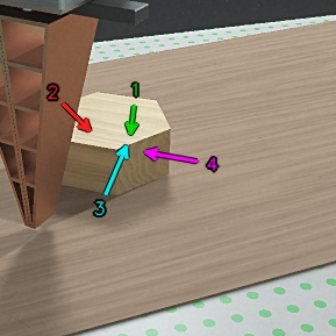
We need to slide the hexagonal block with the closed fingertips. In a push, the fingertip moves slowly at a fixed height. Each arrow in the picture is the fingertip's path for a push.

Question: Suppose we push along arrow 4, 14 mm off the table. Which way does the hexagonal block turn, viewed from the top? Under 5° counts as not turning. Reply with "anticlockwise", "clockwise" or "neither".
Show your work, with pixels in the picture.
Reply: The push goes from [196, 161] to [146, 152].
In the picture, it goes mostly left.
The center of mass is at [106, 140].
The push's line passes through the center of mass.
Pushing left, through the center of mass, slides it with almost no turn.
Answer: neither
